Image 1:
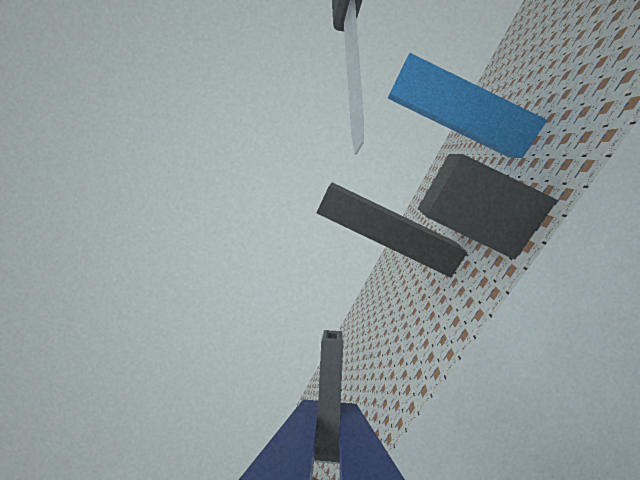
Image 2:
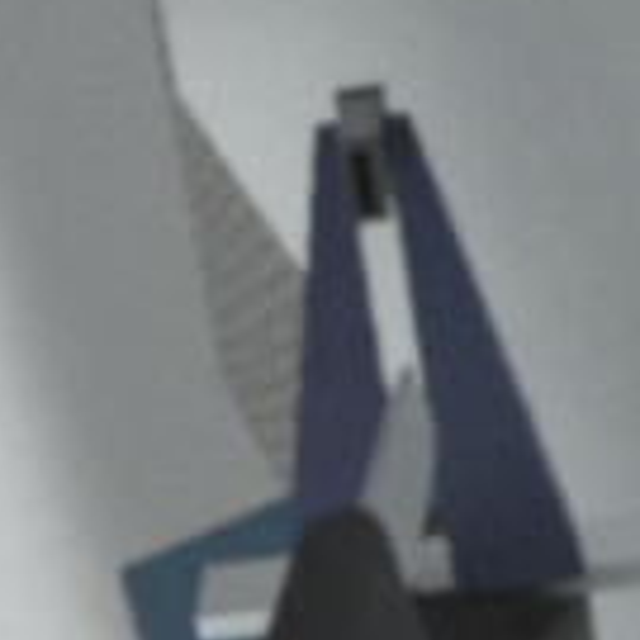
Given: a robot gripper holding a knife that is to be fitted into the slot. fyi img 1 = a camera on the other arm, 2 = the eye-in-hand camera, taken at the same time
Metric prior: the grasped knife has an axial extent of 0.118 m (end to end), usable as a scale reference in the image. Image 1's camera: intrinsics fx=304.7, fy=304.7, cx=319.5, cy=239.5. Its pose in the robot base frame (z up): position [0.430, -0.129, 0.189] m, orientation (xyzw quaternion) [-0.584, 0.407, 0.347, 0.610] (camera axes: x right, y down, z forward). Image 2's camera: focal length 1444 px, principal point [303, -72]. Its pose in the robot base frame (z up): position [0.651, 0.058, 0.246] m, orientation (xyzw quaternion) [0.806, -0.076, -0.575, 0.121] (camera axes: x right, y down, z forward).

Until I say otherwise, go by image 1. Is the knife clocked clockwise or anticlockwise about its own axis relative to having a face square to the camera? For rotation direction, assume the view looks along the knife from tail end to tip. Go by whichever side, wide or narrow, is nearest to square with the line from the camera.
Anticlockwise
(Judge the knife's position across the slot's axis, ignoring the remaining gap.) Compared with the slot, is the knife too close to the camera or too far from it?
Too close
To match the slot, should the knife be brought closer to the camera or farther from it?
Farther
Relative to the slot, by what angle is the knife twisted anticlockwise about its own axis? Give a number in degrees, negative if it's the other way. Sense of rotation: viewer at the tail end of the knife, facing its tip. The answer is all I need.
12
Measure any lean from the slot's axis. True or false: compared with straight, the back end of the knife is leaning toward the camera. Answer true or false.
false
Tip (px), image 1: [358, 148]
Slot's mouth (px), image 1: [332, 334]
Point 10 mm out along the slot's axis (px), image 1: [334, 306]
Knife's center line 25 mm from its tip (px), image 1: [354, 84]
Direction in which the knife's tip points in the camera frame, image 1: [0.04, 0.98, -0.18]
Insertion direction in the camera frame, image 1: [-0.05, 0.99, -0.10]
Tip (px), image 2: [419, 394]
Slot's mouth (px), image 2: [364, 181]
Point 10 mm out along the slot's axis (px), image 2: [363, 198]
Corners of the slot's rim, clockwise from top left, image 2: [350, 151], [368, 148], [377, 212], [360, 214]
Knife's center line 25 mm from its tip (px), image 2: [402, 471]
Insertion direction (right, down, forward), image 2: [0.05, -0.10, 0.99]
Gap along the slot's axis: 65.8 mm
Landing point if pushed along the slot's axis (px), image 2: [407, 238]
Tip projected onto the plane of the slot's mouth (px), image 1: [350, 342]
